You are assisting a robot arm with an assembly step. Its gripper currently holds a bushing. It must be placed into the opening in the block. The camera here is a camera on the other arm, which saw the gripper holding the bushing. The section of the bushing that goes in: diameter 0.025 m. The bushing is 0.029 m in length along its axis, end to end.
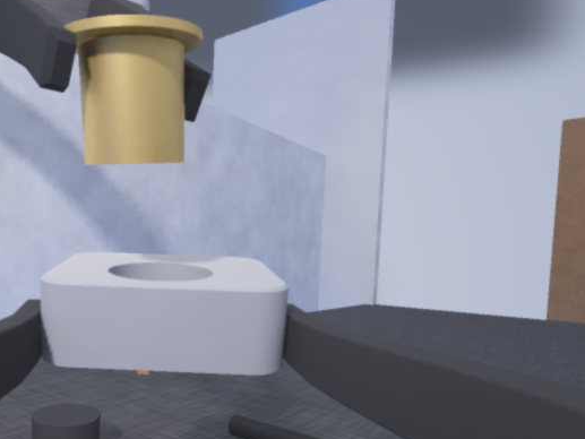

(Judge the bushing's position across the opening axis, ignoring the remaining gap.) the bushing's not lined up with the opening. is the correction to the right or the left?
to the right

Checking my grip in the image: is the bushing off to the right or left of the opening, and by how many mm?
Left, 7.4 mm

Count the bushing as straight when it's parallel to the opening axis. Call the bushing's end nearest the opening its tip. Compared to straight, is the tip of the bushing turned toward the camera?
No

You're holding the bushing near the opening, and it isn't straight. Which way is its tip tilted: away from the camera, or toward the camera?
away

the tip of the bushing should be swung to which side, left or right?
left
